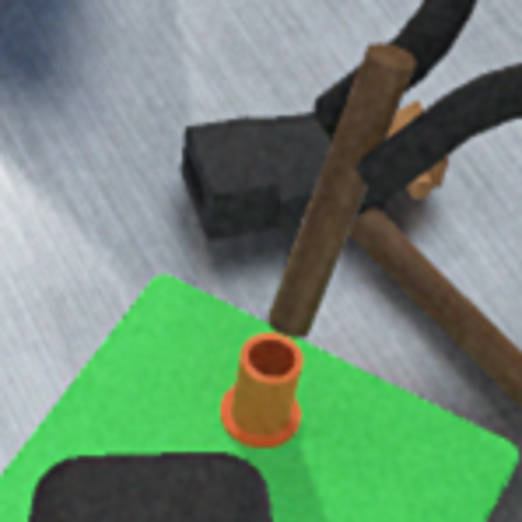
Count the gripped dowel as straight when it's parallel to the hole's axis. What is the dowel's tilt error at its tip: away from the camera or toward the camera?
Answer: The tip is off by 18° toward the camera.
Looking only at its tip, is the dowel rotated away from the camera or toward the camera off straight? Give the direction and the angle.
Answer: Toward the camera, 18°
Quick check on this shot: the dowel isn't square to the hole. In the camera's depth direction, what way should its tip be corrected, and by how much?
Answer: Away from the camera, 18°
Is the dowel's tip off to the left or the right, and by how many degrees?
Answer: The left, 7°
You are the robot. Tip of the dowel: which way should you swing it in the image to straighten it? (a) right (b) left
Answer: a
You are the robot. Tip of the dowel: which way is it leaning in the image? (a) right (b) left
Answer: b
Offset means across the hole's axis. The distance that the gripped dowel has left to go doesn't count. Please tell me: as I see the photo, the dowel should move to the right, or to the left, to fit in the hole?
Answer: To the left
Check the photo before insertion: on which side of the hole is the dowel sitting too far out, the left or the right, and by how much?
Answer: The right, 2 mm
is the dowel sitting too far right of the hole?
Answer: yes
